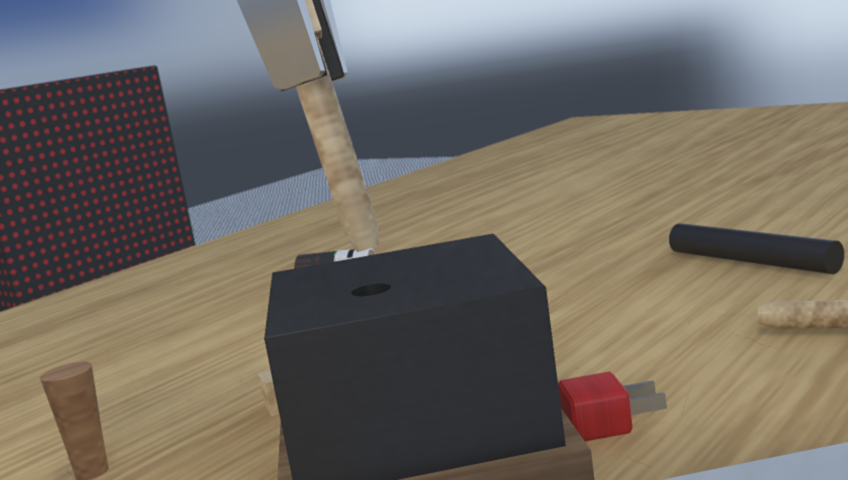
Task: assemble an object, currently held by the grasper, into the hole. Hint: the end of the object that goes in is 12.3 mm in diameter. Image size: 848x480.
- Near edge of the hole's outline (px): [371, 295]
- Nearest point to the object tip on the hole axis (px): [363, 246]
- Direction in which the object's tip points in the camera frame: [0.30, 0.95, 0.09]
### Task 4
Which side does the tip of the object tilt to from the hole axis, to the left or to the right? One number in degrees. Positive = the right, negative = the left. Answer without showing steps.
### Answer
+8.5
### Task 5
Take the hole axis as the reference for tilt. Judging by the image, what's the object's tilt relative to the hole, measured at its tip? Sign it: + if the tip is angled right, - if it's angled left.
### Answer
8.5°
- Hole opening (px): [371, 289]
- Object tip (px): [367, 248]
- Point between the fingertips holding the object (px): [313, 83]
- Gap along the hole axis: 16 mm
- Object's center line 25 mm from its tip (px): [345, 180]
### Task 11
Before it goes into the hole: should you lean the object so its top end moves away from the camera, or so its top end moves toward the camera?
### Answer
toward
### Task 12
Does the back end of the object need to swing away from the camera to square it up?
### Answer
No
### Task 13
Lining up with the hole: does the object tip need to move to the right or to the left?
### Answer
Left
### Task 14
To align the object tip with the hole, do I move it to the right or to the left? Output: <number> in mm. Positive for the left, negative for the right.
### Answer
+1
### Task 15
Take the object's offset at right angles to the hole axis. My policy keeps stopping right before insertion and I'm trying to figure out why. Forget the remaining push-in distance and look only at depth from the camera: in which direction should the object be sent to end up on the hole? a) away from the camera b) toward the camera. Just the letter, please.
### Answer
a
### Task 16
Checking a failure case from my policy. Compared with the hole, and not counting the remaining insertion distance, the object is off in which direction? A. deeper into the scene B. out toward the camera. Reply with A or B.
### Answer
B
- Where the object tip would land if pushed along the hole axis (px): [375, 292]
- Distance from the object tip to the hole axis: 4 mm
